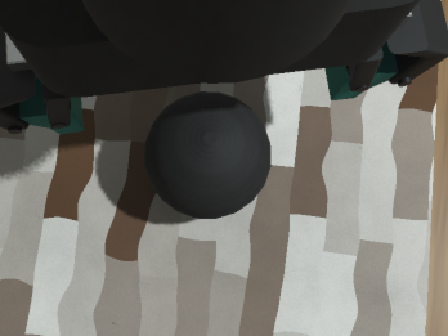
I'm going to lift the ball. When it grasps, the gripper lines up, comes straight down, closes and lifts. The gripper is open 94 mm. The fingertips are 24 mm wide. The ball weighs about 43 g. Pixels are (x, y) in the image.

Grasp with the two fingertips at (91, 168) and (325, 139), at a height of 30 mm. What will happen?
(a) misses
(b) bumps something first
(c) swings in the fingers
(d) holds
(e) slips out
d
